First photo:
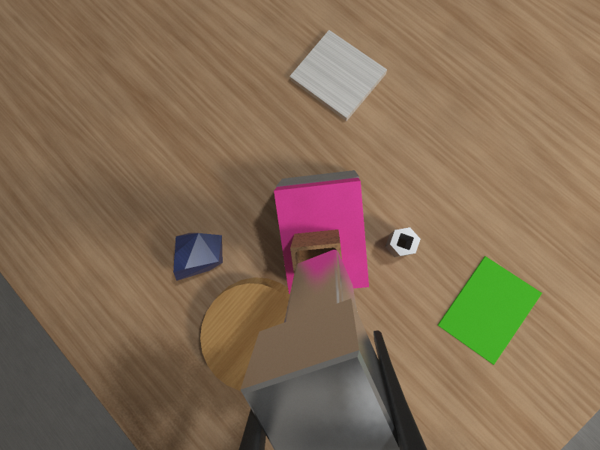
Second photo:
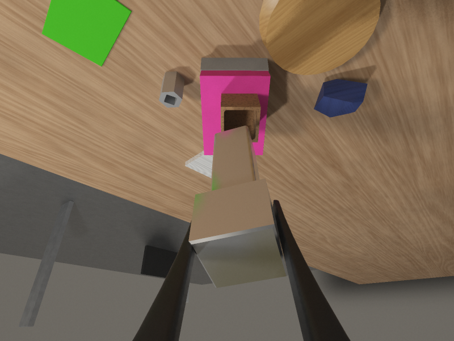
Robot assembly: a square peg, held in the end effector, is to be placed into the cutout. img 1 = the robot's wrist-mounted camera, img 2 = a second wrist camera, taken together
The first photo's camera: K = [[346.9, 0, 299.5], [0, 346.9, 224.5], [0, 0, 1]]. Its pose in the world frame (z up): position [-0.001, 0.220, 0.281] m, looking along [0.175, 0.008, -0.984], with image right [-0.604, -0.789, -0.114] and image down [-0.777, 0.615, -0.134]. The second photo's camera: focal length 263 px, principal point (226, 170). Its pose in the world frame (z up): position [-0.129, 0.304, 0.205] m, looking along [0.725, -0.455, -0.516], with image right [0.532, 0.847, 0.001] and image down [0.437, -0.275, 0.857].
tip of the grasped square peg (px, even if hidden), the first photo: (324, 276)
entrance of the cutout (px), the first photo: (317, 268)
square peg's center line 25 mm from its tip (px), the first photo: (324, 297)
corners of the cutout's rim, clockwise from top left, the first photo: (294, 251), (336, 247), (340, 286), (299, 289)
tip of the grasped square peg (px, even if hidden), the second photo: (235, 143)
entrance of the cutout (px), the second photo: (240, 125)
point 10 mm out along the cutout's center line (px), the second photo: (240, 131)
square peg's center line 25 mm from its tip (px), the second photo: (236, 163)
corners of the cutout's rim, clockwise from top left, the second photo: (223, 109), (257, 109), (255, 139), (223, 139)
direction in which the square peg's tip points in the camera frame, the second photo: [0.00, -0.58, 0.81]
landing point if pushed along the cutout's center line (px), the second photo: (234, 130)
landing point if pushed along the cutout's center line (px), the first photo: (324, 261)

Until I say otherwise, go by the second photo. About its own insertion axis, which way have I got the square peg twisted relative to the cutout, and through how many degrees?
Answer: Counterclockwise, through 16.8 degrees.

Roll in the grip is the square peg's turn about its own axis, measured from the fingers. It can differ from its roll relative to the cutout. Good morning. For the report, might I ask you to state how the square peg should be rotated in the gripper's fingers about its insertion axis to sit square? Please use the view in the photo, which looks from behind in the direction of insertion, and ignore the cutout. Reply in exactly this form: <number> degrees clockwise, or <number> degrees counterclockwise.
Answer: 16.8 degrees clockwise

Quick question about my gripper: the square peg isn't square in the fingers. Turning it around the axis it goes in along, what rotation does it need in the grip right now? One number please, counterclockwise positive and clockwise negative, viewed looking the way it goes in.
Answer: -16.8°

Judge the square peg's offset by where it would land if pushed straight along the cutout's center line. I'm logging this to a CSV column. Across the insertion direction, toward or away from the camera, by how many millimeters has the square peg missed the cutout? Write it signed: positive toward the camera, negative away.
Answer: -3.9

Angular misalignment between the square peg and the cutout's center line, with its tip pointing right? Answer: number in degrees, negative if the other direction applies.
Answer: 0.0

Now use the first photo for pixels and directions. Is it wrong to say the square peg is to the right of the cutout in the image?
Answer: No

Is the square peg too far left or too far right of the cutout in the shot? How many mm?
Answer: Right, 3.8 mm
